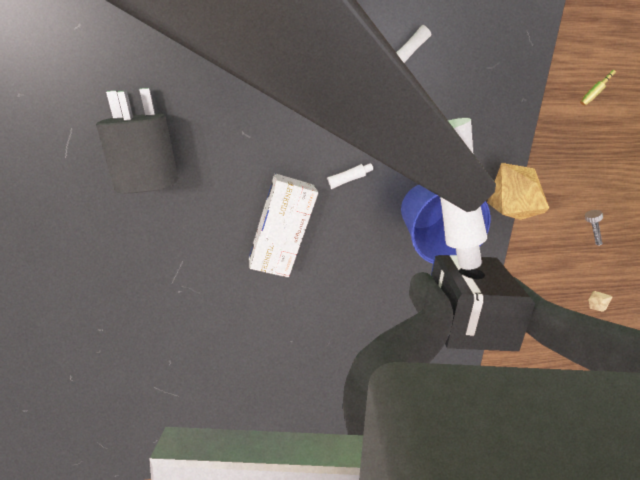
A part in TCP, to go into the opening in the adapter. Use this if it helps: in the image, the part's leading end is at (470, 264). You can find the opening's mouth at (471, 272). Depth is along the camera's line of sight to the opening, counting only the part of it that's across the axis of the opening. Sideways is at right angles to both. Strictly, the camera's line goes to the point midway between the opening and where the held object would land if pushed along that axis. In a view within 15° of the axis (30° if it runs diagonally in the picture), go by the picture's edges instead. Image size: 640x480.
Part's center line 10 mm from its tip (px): (464, 231)
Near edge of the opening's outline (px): (470, 278)
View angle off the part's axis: 61°
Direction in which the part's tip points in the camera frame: [0.28, 0.88, 0.38]
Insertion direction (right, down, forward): [-0.05, 0.90, 0.43]
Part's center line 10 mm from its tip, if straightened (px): (478, 230)
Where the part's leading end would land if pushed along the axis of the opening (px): (468, 269)
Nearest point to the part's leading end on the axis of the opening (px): (473, 267)

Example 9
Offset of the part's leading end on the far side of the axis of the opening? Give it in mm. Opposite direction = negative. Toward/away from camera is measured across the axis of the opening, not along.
1.5

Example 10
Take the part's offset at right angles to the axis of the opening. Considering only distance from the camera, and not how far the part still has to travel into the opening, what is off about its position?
It is too far from the camera

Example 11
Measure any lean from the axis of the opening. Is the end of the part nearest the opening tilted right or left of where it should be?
right

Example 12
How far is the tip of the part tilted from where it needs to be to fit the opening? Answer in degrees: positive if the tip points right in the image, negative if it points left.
+18°
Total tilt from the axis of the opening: 19°
